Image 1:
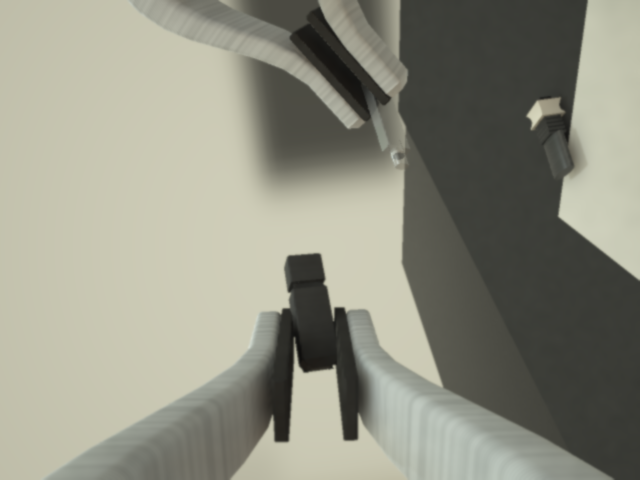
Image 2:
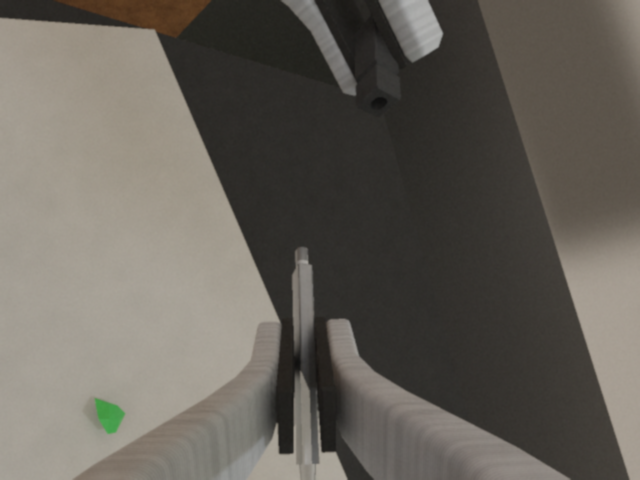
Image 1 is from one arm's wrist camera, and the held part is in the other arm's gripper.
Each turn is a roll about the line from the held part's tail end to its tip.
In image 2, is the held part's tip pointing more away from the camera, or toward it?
away
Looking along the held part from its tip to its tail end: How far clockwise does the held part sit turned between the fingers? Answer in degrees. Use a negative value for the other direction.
-13
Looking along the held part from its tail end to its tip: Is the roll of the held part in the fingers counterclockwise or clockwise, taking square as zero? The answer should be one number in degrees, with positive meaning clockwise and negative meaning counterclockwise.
+13
